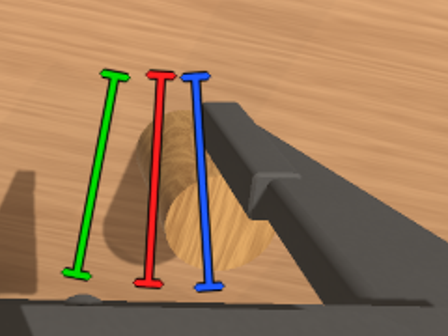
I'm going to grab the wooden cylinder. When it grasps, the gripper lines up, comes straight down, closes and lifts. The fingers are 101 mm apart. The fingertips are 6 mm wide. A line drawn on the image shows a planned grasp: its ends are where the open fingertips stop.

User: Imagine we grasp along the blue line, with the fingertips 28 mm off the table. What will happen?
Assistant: It's held firmly, and lifts cleanly.
